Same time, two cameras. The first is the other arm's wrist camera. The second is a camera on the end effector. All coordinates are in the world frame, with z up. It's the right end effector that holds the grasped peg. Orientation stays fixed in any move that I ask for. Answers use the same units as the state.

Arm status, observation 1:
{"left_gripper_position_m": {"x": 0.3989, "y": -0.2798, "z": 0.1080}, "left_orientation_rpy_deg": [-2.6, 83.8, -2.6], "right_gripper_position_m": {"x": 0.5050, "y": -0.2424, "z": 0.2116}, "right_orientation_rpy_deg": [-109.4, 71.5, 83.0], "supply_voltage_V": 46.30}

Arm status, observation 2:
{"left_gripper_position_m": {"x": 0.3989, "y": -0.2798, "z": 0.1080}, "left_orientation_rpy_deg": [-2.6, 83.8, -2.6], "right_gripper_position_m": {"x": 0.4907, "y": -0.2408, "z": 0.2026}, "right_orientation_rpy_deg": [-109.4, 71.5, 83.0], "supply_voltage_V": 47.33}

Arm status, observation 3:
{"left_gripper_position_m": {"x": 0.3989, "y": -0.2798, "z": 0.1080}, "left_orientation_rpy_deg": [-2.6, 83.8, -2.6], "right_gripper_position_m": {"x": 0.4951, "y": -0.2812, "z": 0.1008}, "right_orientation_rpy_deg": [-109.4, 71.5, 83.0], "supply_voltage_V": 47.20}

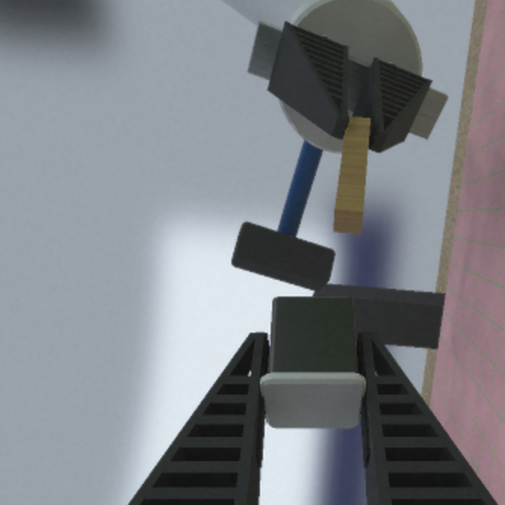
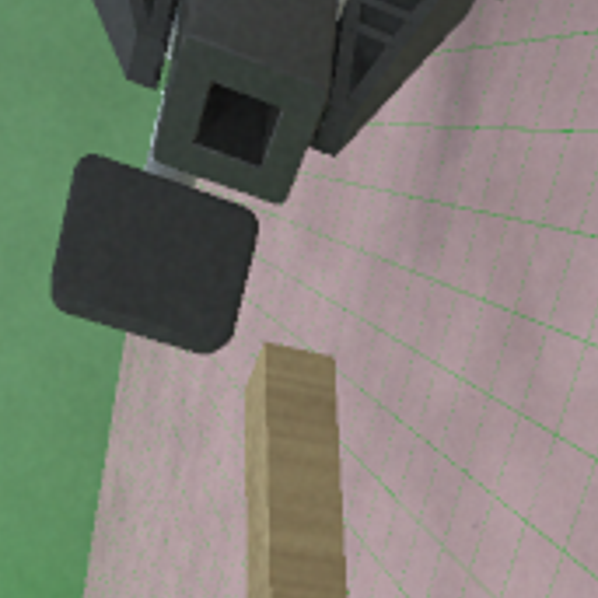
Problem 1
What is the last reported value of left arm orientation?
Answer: [-2.6, 83.8, -2.6]
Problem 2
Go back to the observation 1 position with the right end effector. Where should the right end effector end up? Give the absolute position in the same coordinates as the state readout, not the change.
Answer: {"x": 0.5050, "y": -0.2424, "z": 0.2116}
